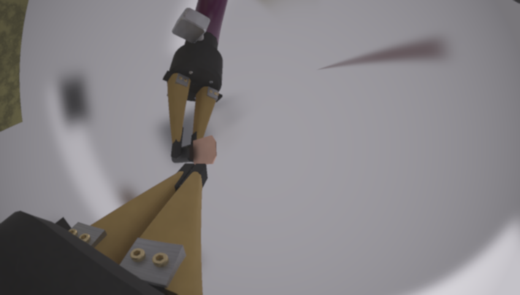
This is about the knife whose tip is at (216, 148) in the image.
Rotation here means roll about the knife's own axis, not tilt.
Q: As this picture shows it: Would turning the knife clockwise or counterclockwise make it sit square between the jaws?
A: clockwise
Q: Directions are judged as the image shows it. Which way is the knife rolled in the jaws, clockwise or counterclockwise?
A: counterclockwise
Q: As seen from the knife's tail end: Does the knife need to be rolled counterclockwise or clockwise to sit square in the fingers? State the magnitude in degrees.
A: counterclockwise, 13°
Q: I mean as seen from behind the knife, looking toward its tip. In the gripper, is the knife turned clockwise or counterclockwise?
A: clockwise
